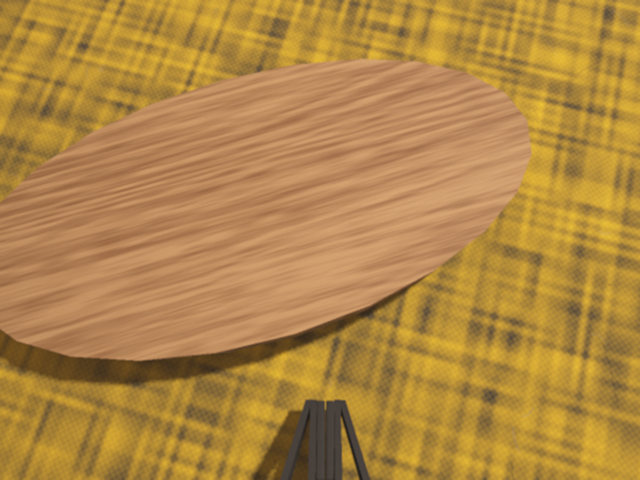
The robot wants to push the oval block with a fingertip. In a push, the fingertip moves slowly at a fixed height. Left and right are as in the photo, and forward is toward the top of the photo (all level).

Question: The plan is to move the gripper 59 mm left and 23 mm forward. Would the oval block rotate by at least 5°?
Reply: Yes.
